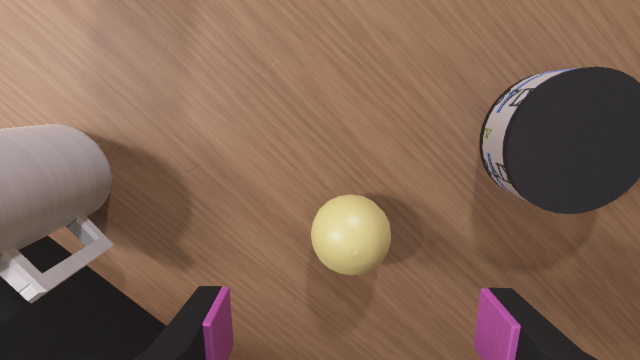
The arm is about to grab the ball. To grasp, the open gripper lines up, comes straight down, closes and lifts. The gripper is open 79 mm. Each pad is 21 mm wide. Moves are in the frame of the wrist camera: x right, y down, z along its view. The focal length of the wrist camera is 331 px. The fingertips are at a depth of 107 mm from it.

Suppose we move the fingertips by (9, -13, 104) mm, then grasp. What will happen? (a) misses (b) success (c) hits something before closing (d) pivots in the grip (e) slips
b

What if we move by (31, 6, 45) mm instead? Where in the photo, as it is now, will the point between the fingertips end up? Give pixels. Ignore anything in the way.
(410, 288)

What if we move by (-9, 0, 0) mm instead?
(325, 316)
